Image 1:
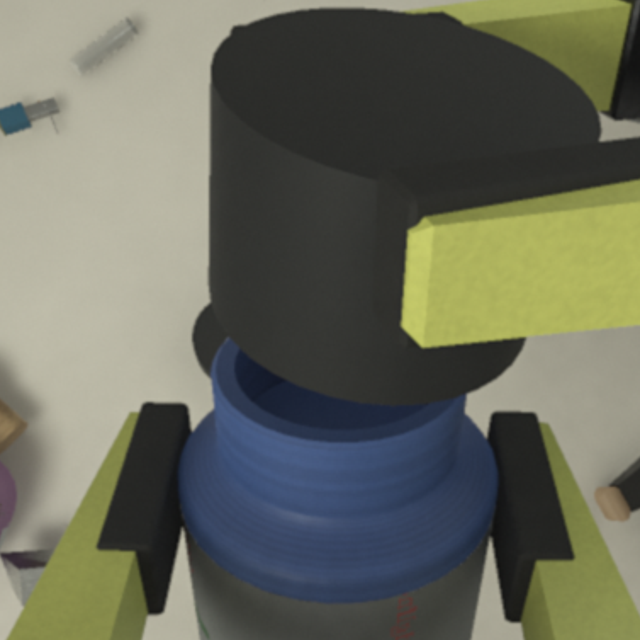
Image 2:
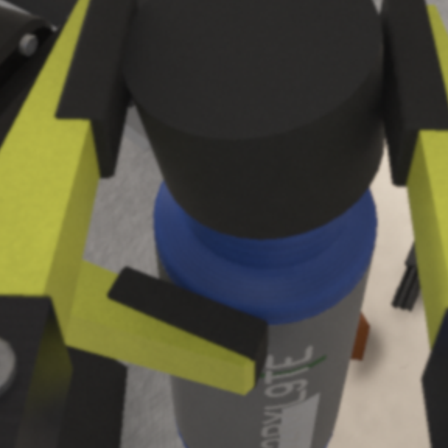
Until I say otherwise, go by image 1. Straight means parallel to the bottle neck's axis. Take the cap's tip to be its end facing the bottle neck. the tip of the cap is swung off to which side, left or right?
left

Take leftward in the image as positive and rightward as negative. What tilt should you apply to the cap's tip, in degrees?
-6°

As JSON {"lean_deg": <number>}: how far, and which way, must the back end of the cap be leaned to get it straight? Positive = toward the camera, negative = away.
{"lean_deg": -7}

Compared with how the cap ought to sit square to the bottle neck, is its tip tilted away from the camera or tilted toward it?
Away from the camera

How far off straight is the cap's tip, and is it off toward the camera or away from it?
7°, away from the camera

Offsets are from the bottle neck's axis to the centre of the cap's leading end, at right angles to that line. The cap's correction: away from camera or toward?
Toward the camera.

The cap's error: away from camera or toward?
Away from the camera.

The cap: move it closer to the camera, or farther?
Closer

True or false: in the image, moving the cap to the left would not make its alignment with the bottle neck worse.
True

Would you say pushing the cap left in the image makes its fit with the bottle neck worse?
No
